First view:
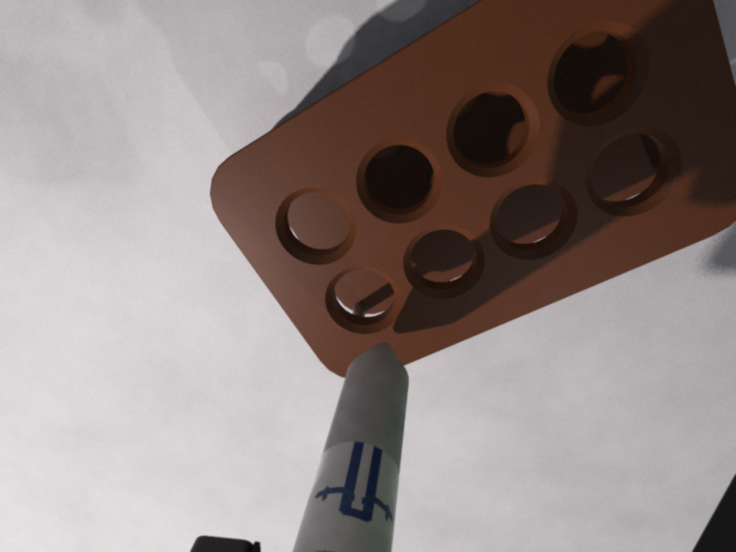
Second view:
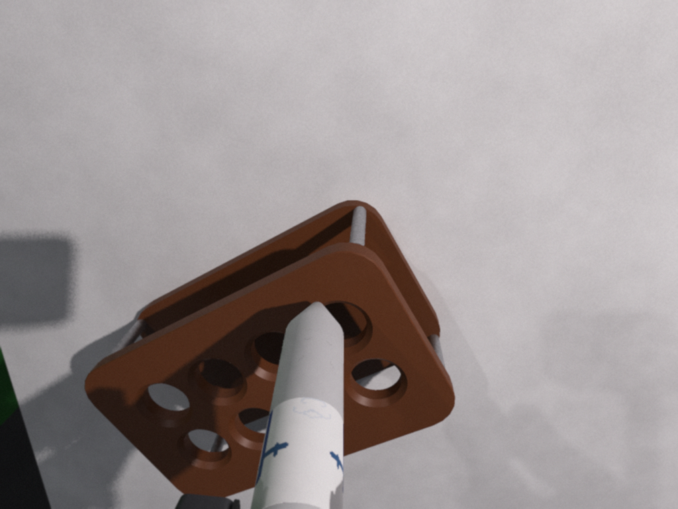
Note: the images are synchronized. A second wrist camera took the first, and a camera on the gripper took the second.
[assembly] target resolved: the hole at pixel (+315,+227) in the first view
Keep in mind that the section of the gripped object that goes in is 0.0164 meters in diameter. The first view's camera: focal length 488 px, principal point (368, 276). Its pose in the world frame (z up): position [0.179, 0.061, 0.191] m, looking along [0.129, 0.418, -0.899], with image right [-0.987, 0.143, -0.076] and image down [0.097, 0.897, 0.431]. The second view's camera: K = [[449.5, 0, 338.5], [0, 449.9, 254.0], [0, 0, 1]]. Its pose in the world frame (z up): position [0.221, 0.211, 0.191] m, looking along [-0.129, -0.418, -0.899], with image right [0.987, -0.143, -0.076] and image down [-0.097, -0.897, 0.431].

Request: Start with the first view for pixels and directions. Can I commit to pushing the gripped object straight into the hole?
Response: Not yet. Swing the gripped object's back end 4 degrees right, pivoting on its tip. Shift the gripped object 26.3 mm left and 29.1 mm to the near side. Then slide it straight in.
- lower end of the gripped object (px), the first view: (383, 348)
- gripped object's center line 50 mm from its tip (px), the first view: (355, 487)
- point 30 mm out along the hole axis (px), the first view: (291, 274)
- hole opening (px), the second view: (375, 383)
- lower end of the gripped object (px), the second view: (317, 307)
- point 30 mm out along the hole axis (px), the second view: (375, 454)
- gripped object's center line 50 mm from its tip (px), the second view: (304, 439)
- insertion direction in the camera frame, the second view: [0.08, -0.43, 0.90]
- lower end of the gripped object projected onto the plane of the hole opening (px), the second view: (319, 297)
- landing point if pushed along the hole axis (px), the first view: (384, 337)
